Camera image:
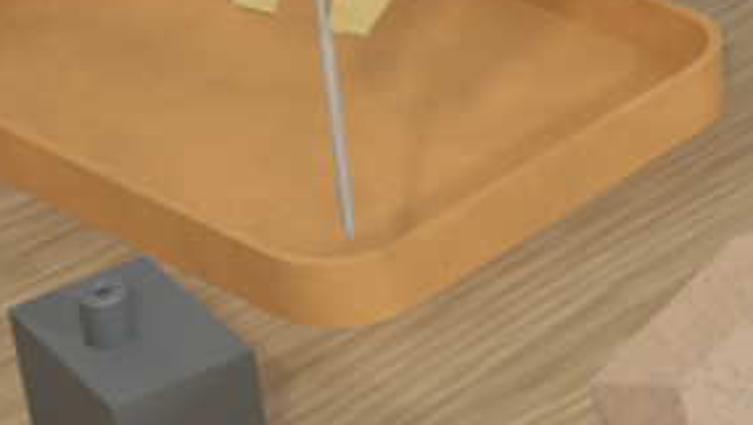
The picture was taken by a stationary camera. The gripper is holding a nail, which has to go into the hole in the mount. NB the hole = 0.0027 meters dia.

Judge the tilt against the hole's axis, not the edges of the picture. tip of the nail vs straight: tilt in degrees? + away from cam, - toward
-6°

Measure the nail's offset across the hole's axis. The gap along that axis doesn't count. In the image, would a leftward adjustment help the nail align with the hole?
Yes

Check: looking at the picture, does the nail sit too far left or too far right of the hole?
Too far right

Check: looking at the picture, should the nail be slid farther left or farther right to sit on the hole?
Farther left
